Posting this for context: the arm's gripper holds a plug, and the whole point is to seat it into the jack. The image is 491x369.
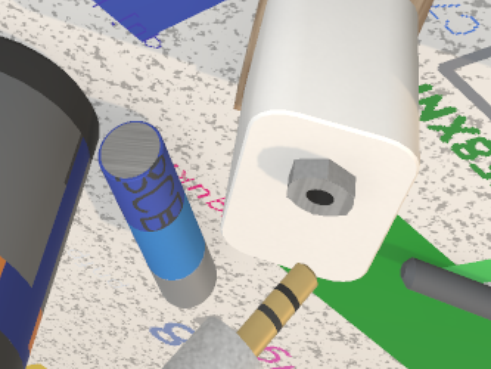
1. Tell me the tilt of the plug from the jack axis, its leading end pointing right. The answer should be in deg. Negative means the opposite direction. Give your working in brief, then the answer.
Leading end at [309, 271]
10 mm back along its center line: [259, 330]
If it were straight, that would be at [301, 355]
The difference has a component of 45.2 px left
At about 8.55 px/mm, that's 45.2 / 8.55 = 5.3 mm
Its back end leans asin(5.3 / 10) = 32° that way, so its leading end points right
Final answer: 32

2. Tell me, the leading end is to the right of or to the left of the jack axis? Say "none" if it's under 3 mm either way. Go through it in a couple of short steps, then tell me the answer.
Leading end at [309, 271], jack at [319, 197]
Gap along the axis ≈ 10.4 mm
Pushed straight in, it lands at [315, 196]
Its miss has a component of 4.4 px left
Scale that way ≈ 7.5 px/mm
Offset = 4.4 / 7.5 = 0.6 mm
Final answer: none

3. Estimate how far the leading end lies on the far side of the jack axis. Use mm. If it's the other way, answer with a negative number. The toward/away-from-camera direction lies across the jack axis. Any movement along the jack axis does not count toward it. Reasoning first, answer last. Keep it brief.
Leading end at [309, 271], jack at [319, 197]
Gap along the axis ≈ 10.4 mm
Pushed straight in, it lands at [315, 196]
Its miss has a component of 0.4 px to the far side
Scale that way ≈ 3.95 px/mm
Offset = 0.4 / 3.95 = 0.1 mm
Final answer: 0.1

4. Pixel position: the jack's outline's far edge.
[319, 204]

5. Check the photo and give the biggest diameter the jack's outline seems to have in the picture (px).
29

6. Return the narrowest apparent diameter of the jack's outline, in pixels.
15

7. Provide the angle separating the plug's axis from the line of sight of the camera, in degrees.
67
